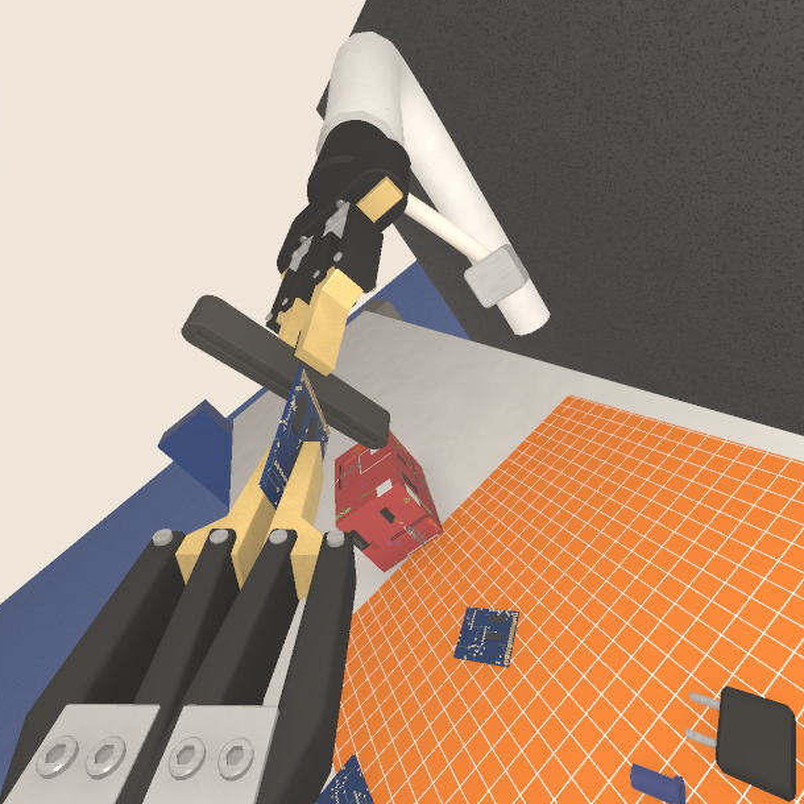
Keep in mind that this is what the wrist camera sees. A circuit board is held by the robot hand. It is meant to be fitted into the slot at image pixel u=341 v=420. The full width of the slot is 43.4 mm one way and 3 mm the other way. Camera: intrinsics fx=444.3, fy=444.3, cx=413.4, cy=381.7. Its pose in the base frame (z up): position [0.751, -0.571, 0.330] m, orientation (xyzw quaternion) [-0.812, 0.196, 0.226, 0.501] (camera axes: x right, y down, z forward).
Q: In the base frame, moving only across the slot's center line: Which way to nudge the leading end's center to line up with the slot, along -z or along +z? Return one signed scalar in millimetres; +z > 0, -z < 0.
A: -18

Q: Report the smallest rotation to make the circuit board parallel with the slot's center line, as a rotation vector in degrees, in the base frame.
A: [2, -1, 0]

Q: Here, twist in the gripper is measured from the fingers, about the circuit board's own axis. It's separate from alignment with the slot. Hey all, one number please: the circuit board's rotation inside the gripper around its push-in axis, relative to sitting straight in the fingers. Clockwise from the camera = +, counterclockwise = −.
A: -6°

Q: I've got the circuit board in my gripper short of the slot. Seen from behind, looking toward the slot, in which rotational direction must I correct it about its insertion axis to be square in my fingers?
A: Clockwise

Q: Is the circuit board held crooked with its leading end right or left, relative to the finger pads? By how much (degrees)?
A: right, 3°

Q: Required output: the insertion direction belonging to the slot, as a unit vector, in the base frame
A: [0.33, 0.91, 0.26]

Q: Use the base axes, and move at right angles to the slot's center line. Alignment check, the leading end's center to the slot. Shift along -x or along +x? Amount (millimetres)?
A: -x, 2 mm

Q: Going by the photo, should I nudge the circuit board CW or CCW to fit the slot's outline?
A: Nudge it 36° CCW.

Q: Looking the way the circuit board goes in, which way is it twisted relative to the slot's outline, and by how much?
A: Clockwise, 36°

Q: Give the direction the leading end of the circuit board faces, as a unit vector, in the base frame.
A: [0.33, 0.92, 0.22]

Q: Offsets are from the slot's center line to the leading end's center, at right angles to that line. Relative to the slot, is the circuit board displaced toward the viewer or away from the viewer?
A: Toward the viewer

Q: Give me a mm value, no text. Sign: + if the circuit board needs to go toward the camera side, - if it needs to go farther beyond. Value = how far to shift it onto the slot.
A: -14

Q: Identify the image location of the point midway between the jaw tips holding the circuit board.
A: (298, 460)

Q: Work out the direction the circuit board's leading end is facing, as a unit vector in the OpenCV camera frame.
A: [0.06, -0.73, 0.68]

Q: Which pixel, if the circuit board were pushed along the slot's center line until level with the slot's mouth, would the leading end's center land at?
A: (317, 396)

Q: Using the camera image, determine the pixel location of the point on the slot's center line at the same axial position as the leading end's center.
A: (340, 425)

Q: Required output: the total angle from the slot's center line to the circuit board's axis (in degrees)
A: 2°
